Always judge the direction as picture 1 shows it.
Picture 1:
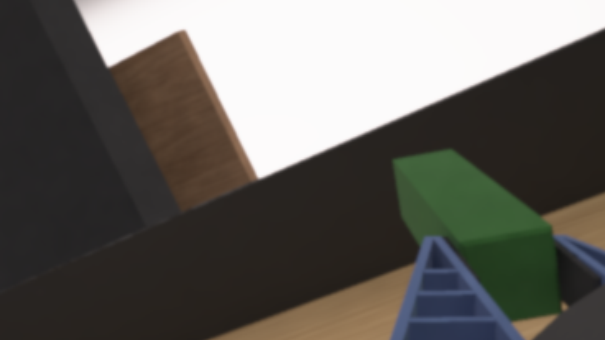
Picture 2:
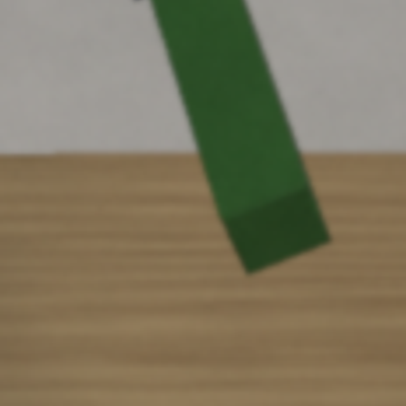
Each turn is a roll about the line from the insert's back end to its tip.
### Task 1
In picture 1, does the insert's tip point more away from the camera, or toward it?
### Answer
away
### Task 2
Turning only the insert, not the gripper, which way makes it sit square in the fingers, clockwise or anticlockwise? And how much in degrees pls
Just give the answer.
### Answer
10 degrees clockwise
